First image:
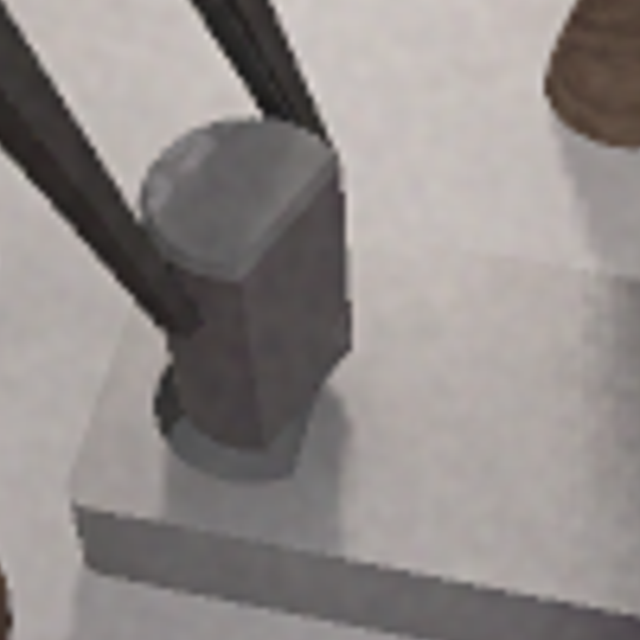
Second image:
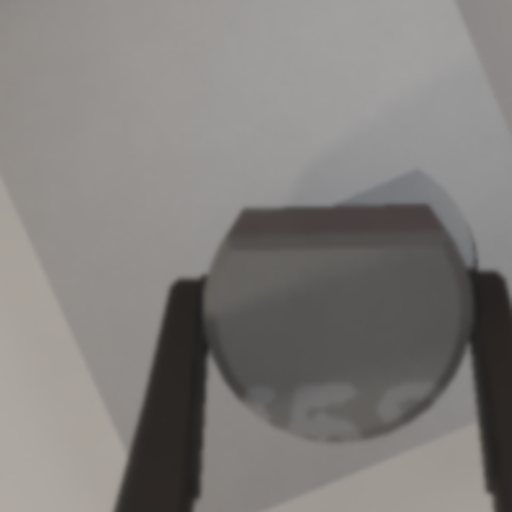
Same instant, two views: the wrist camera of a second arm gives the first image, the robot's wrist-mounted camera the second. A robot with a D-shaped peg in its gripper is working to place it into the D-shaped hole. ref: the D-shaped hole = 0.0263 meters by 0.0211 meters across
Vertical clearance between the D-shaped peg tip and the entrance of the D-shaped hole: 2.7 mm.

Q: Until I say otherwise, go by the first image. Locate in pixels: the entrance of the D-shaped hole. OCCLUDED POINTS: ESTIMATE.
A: (253, 400)
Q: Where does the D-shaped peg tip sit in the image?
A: (267, 380)
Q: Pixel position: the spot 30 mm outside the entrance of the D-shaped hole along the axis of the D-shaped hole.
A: (242, 249)
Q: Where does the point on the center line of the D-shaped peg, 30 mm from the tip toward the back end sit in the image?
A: (247, 229)
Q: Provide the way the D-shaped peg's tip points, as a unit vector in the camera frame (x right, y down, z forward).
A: [0.05, 0.46, 0.88]
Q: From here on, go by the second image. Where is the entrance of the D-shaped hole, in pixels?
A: (358, 273)
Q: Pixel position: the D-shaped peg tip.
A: (337, 268)
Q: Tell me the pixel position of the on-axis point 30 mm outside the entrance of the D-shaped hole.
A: (349, 301)
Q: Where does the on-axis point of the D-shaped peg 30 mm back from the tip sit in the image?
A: (338, 303)
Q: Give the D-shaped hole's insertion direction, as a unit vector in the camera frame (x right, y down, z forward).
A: [0.04, -0.15, 0.99]
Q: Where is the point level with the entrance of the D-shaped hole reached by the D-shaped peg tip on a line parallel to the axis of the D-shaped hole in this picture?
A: (338, 266)
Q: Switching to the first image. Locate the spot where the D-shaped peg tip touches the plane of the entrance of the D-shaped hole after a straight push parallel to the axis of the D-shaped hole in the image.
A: (268, 392)
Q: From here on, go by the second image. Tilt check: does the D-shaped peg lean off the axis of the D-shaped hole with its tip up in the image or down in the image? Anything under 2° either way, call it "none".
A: none
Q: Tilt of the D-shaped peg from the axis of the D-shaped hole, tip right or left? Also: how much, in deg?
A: Left, 2°
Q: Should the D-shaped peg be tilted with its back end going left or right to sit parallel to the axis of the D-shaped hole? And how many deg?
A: Left, 2°
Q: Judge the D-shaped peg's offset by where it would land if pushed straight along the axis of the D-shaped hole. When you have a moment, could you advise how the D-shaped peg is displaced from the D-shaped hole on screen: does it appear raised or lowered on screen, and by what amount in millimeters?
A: Raised, 0.8 mm
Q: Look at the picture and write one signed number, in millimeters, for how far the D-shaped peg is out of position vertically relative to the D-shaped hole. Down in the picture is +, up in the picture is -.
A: -0.8 mm
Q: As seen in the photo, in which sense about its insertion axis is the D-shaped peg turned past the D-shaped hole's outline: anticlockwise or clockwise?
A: clockwise
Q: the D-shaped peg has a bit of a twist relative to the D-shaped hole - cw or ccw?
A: cw
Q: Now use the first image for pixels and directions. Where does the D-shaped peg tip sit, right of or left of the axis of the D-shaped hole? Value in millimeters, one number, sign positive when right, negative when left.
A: 2.0
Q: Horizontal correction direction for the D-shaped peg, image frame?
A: left
